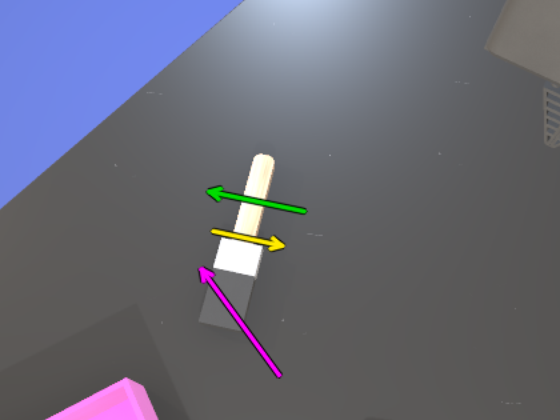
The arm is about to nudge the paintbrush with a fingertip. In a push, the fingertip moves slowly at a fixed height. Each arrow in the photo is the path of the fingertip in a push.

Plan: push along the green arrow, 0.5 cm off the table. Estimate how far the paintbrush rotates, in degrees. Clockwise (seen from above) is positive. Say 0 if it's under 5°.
-35
